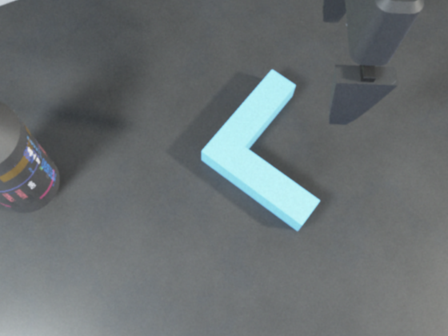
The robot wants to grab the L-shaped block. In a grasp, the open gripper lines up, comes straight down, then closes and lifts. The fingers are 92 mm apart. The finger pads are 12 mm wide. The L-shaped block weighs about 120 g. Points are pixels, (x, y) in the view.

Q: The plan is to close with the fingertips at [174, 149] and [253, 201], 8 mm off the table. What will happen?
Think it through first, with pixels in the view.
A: Way in: a finger hits the L-shaped block at [261, 195].
Answer: A finger hits the L-shaped block on the way in.
